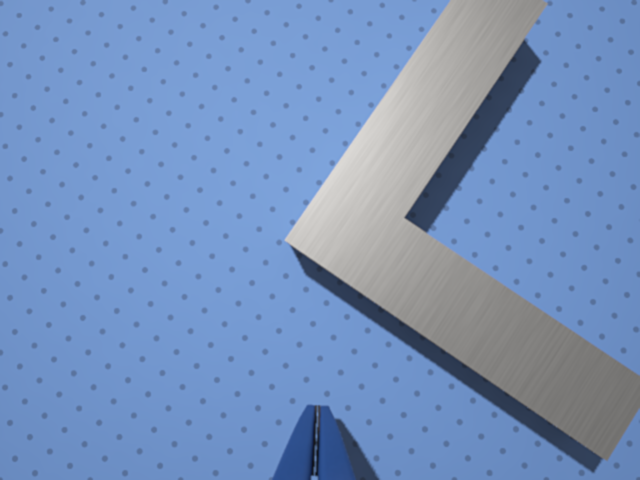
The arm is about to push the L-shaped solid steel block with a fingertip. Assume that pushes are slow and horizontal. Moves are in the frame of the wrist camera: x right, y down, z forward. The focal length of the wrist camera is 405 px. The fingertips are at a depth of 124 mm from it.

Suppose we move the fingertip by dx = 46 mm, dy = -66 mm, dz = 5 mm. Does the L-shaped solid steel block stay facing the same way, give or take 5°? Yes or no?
Yes

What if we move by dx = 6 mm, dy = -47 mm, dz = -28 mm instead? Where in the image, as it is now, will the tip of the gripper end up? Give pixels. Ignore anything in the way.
(340, 272)

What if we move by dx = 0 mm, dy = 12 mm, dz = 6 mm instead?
(317, 448)
